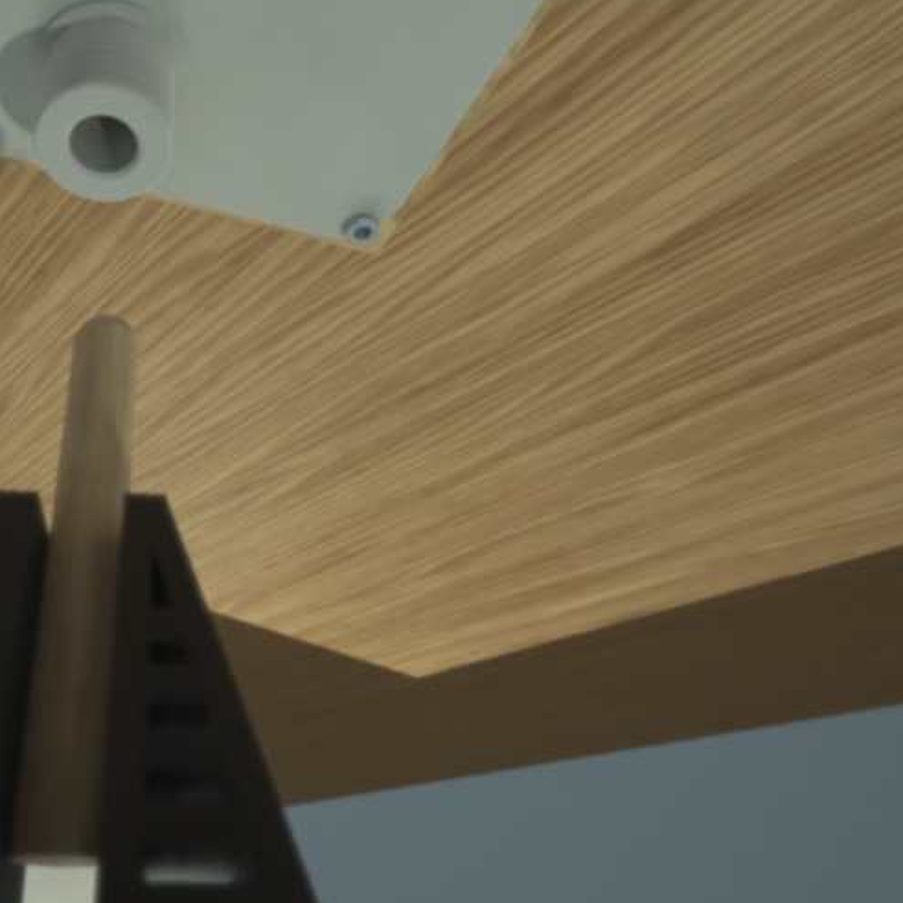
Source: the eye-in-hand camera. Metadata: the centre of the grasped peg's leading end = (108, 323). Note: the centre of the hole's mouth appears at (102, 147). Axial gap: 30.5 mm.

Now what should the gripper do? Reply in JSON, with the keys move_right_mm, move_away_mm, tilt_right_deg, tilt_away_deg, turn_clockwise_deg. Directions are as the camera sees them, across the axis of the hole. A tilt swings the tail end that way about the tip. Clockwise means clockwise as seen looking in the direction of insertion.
{"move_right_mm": -3.2, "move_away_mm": -3.9, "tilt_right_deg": 0, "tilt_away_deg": 0, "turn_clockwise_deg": 0}
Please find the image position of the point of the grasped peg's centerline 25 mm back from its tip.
(92, 497)
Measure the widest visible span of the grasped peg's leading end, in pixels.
29
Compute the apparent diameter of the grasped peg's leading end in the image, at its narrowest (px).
19
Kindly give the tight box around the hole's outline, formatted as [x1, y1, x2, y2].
[68, 117, 137, 176]
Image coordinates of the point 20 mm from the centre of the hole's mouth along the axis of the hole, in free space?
(91, 240)
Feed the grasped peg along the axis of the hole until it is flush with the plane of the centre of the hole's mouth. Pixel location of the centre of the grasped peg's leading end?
(122, 172)
